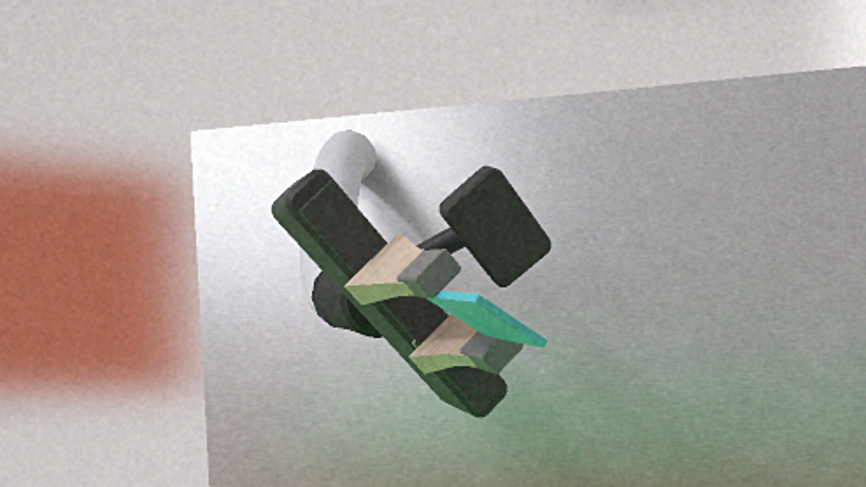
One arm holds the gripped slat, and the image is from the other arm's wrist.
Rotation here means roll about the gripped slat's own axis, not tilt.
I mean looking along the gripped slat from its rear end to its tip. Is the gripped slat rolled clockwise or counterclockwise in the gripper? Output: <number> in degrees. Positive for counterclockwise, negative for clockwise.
-16
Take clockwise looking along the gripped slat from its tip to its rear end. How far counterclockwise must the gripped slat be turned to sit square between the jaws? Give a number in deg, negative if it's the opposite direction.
-16
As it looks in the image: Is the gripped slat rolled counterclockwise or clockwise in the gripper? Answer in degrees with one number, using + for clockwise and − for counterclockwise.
-16
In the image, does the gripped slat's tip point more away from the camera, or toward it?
toward
